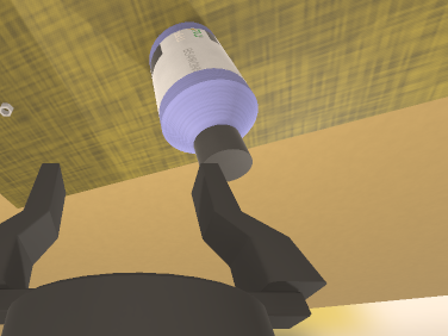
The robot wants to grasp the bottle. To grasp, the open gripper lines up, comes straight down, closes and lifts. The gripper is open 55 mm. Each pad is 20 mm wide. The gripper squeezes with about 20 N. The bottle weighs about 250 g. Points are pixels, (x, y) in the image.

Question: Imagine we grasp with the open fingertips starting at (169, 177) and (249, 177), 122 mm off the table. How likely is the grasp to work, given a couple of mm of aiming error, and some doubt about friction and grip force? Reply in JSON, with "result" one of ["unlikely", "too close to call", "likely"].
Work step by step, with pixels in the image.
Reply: Way in: clear.
Between the pads: nothing. They close 7 mm to the side of it.
Answer: {"result": "unlikely"}
